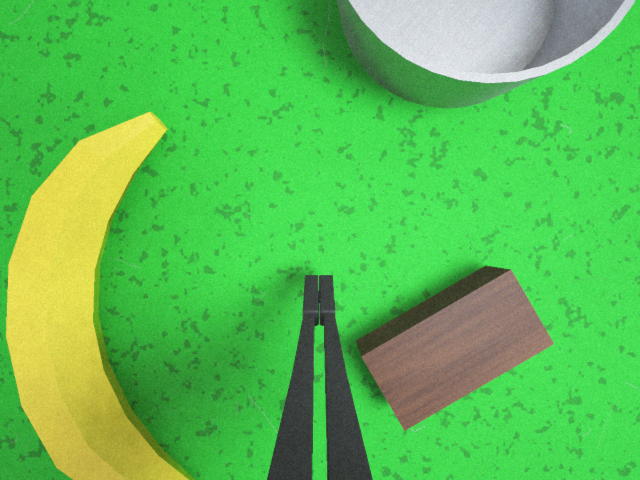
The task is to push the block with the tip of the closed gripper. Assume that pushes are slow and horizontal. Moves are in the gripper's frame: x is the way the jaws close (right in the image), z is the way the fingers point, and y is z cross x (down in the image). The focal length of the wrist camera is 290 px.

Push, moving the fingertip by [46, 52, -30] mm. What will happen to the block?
It slides, and turns counterclockwise by about 45° (seen from above).

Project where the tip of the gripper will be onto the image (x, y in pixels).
[417, 408]

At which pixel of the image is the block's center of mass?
[447, 342]

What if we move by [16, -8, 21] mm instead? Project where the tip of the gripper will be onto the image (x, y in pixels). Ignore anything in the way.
[349, 242]
